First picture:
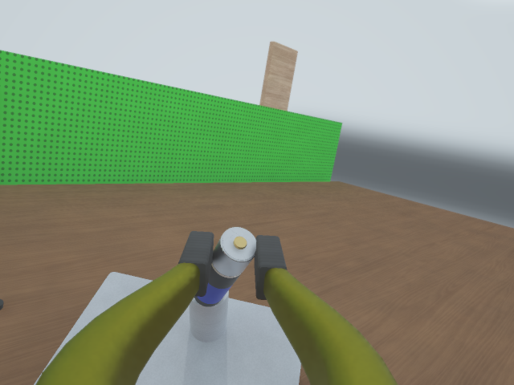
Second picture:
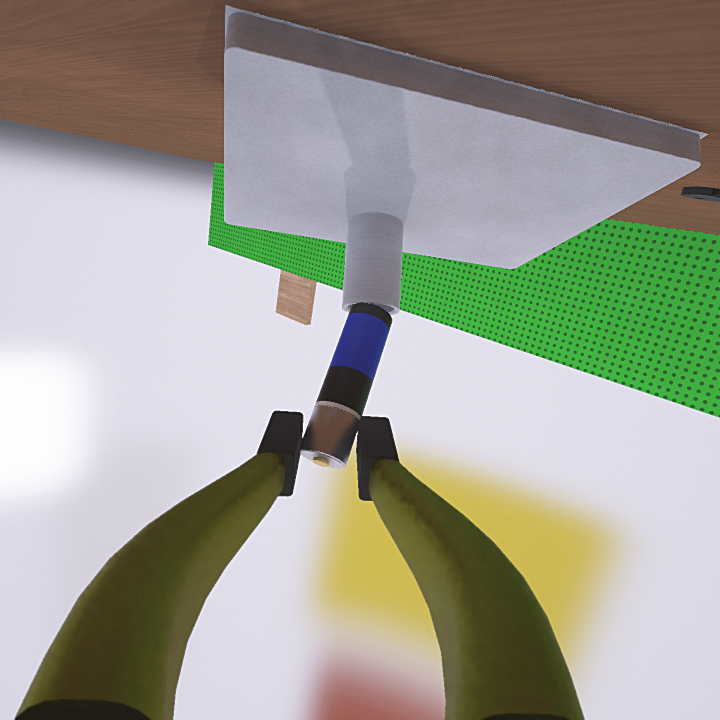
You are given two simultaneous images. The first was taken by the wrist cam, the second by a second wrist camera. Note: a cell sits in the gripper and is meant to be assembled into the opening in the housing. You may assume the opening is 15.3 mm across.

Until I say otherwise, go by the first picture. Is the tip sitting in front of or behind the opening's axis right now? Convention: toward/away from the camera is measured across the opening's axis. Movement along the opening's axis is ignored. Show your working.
The first picture: tip at (207,292), opening at (208,289)
The second picture: tip at (371,314), opening at (370,309)
Let g be the gap along the axis, d the offset away from the first picture's camera, and s the offset to the right in the first picture
s ≈ -0.5 mm
In the first picture it looks -1.1 mm out along the axis: 0.61 g + 0.79 d = -1.1
In the second picture it looks 1.6 mm out along the axis: 0.97 g + 0.25 d + 0.01 s = 1.6
Solving: g = 2.5 mm, d = -3.3 mm
Final answer: In front
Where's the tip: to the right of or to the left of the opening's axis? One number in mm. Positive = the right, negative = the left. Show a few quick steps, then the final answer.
Tip at (207,292), opening at (208,289)
Gap along the axis ≈ 2.5 mm
Pushed straight in, it lands at (207,295)
Its miss has a component of 1.0 px to the left
Scale that way ≈ 2.13 px/mm
Offset = 1.0 / 2.13 = 0.5 mm
Final answer: -0.5
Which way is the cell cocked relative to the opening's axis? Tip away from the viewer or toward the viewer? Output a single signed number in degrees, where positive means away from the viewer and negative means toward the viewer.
17
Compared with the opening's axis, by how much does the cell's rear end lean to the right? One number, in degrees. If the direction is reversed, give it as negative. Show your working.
Tip at (207,292)
50 mm back along its center line: (239,243)
If it were straight, that would be at (208,210)
The difference has a component of 30.7 px to the right
At about 2.67 px/mm, that's 30.7 / 2.67 = 11.5 mm
Its rear end leans asin(11.5 / 50) = 13° that way, so its tip points to the left
Final answer: 13
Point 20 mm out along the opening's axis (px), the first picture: (209,261)
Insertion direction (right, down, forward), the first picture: [-0.08, 0.79, 0.61]
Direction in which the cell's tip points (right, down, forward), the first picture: [-0.33, 0.55, 0.76]
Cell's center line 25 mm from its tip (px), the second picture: (348,382)
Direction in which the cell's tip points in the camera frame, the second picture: [0.29, -0.86, 0.42]
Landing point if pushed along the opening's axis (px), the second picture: (372,307)
